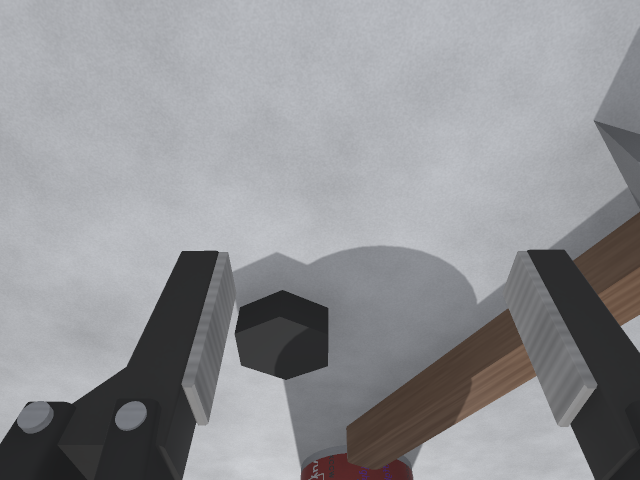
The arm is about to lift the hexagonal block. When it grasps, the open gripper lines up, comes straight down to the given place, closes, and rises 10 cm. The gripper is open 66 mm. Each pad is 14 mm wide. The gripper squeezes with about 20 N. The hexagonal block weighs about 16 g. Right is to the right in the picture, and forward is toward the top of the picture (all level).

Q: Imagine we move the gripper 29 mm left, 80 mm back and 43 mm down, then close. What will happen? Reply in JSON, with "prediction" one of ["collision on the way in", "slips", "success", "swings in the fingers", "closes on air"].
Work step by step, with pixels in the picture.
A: Open fingertips: (207, 335) and (359, 335)
Their height above the table: 8 mm
Way in: clear.
The fingers overlap it by 7 mm from their tips.
Width at the pads: 38 mm
Once gripped, the pads press on it head-on.
Weight: about 16 g
Center of mass: (284, 336), 1 mm horizontally from the middle of where it's gripped
The pads can hold that.
Answer: {"prediction": "success"}

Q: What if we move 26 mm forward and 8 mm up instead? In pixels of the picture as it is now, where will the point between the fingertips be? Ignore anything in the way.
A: (383, 204)

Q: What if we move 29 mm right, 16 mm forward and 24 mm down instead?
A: (480, 162)

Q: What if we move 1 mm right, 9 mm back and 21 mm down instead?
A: (365, 243)

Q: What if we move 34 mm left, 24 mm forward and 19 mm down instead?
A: (227, 144)
